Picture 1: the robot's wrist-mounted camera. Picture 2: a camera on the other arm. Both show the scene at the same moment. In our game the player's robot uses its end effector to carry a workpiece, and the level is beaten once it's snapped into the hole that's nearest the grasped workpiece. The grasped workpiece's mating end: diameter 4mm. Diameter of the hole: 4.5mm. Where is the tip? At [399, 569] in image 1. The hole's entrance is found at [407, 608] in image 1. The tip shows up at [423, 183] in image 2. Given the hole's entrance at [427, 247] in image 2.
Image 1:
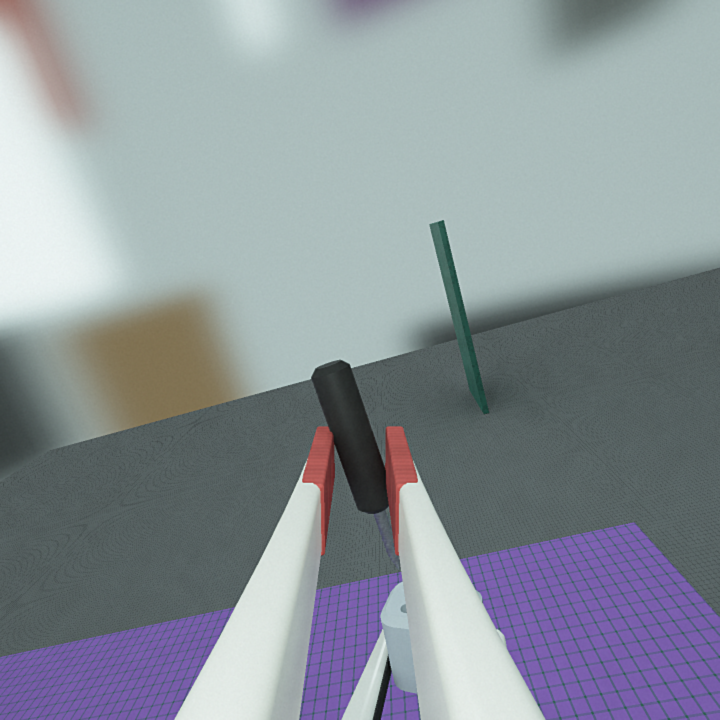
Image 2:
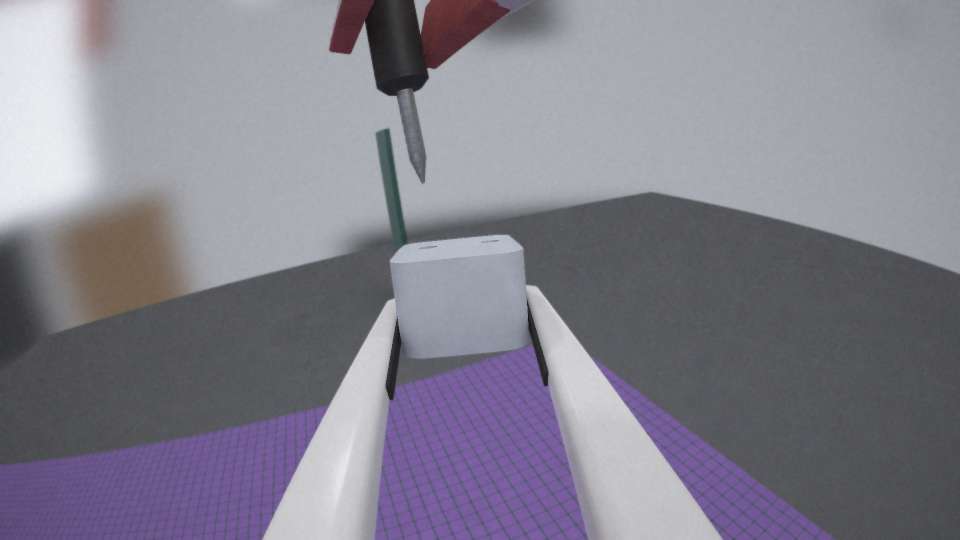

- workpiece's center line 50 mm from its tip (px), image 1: [349, 425]
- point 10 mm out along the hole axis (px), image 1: [401, 580]
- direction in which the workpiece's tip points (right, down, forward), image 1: [0.32, 0.94, 0.14]
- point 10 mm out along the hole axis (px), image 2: [423, 205]
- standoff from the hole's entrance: 0.0151 m
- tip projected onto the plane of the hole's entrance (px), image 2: [429, 248]
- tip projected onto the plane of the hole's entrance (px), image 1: [407, 611]
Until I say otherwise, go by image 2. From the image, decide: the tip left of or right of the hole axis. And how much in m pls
right, 0.0005 m
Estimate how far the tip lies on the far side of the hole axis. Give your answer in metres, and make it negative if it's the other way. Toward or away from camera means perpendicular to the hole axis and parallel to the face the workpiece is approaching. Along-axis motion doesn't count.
-0.0015
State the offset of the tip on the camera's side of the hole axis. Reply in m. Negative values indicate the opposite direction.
0.0015
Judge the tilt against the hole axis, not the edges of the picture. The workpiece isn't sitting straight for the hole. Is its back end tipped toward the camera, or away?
Toward
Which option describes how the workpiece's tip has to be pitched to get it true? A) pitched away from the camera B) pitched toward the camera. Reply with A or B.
B
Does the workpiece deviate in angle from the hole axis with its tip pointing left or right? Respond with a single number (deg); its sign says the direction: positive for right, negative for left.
7
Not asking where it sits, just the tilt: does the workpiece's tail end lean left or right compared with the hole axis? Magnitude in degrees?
left, 7°
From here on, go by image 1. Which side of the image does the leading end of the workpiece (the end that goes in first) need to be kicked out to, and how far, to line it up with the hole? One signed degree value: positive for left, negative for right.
7°
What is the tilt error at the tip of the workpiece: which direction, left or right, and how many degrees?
Right, 7°
